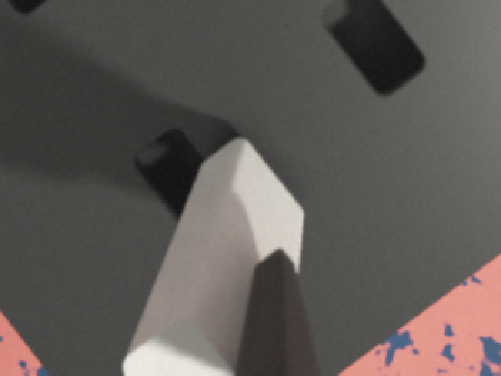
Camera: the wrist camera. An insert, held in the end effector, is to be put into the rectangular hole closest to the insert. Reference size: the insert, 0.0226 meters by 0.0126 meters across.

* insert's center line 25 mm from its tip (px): (235, 261)
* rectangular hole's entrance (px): (184, 183)
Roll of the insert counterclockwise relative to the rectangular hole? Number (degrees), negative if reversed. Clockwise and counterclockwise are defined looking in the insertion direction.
1
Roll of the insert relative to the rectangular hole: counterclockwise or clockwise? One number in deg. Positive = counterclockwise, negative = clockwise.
1
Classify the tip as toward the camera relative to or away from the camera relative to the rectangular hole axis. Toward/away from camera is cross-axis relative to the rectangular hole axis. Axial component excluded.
toward
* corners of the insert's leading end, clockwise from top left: (196, 168), (241, 133), (307, 216), (261, 250)
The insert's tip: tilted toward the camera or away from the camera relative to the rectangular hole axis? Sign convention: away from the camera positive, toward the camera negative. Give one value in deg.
-3
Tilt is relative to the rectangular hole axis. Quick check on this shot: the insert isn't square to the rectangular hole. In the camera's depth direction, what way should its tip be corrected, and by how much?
Away from the camera, 3°
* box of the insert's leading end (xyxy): [196, 133, 307, 250]
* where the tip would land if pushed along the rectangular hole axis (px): (253, 180)
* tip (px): (251, 192)
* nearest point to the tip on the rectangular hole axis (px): (180, 195)
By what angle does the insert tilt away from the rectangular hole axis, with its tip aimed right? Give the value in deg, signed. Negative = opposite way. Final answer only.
2
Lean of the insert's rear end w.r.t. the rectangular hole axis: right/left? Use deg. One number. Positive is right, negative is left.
-2
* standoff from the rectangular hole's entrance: 0.6 cm
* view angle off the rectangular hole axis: 26°
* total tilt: 4°
